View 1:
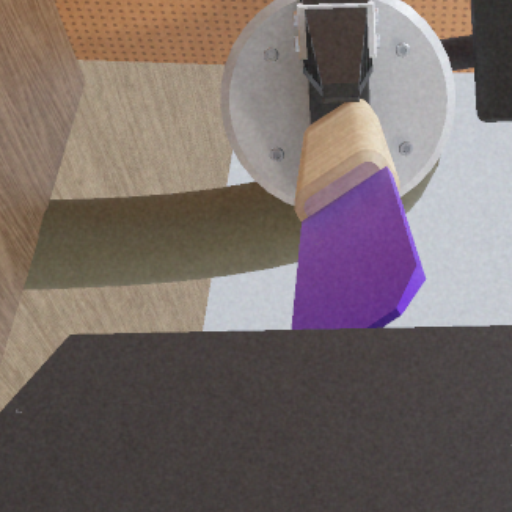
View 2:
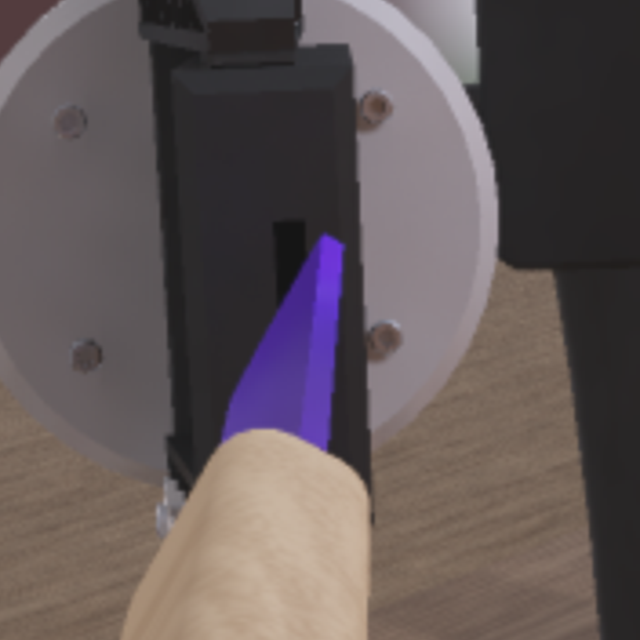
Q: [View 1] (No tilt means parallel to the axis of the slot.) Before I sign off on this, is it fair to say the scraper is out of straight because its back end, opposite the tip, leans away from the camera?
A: Yes
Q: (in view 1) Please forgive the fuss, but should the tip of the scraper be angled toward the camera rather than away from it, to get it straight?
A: No
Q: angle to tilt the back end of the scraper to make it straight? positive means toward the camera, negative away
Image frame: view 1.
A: +3.2°
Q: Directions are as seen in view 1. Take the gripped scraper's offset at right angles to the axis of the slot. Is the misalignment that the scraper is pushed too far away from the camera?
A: No
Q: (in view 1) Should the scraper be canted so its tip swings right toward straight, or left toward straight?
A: Left
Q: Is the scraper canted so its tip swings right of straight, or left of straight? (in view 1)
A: Right
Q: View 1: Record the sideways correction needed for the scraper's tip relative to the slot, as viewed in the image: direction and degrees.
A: Left, 5.7°
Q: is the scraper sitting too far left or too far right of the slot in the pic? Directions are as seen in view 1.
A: too far right
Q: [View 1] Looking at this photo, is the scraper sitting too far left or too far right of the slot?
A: It's sitting too far right.
